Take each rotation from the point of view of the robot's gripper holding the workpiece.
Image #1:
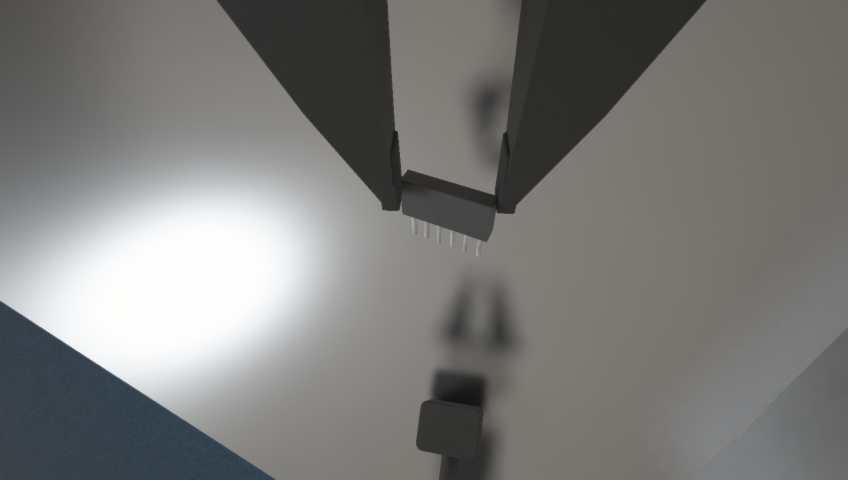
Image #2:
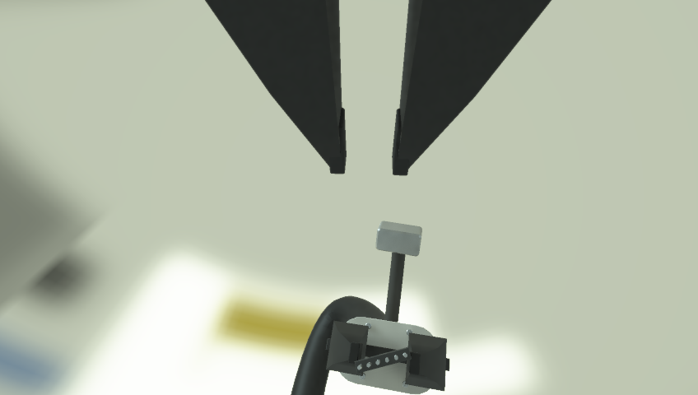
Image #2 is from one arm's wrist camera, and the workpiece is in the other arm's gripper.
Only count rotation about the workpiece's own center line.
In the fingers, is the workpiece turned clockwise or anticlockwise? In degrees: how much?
22° clockwise
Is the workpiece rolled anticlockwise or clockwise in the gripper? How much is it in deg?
22° clockwise
